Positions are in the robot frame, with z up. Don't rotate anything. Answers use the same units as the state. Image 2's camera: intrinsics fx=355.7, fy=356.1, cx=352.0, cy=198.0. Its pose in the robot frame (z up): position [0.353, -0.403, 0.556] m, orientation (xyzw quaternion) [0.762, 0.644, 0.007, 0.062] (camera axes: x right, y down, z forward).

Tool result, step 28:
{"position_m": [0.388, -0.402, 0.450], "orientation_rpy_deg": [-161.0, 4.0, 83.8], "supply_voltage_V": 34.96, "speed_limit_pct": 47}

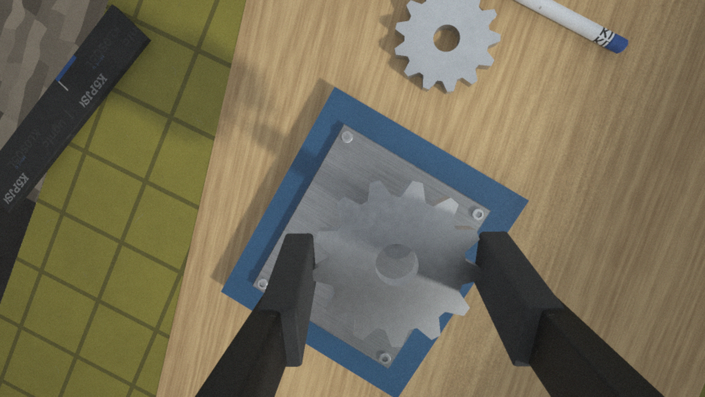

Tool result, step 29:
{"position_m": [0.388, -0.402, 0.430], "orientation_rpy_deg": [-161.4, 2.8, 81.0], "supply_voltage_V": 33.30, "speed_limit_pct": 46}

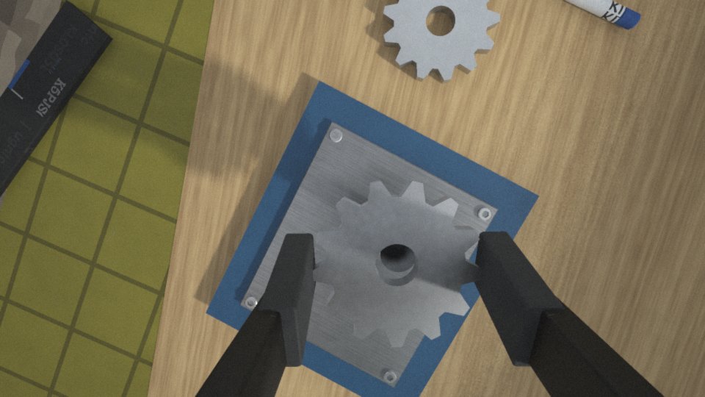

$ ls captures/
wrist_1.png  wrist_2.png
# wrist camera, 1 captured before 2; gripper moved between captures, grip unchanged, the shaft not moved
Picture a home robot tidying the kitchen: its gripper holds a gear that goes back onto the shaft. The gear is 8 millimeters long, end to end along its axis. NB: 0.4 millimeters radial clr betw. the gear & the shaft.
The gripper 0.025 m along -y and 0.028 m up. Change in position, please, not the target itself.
[0.000, -0.025, 0.028]
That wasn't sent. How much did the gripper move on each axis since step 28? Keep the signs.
[0.000, 0.000, -0.020]
